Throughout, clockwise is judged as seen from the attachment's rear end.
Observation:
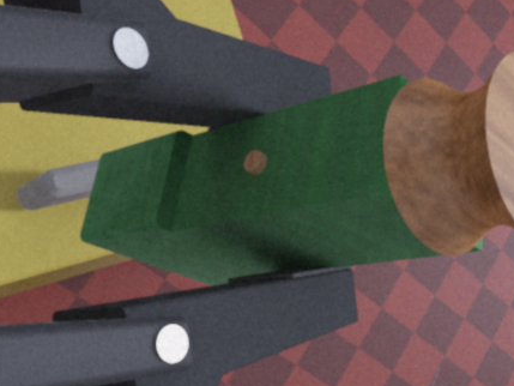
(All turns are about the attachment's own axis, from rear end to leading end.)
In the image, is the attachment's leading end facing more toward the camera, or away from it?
away
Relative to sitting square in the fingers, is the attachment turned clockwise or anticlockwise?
clockwise
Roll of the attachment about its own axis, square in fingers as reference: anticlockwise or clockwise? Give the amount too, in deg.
clockwise, 24°
